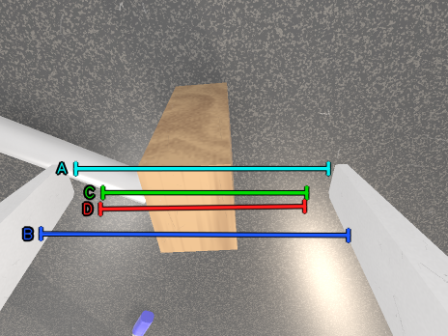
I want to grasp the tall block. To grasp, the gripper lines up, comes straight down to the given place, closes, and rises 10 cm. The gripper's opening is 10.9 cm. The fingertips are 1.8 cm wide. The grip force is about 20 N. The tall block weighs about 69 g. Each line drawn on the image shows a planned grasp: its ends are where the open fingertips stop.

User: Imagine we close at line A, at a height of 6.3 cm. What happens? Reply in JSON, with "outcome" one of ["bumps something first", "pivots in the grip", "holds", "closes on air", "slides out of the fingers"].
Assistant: {"outcome": "holds"}
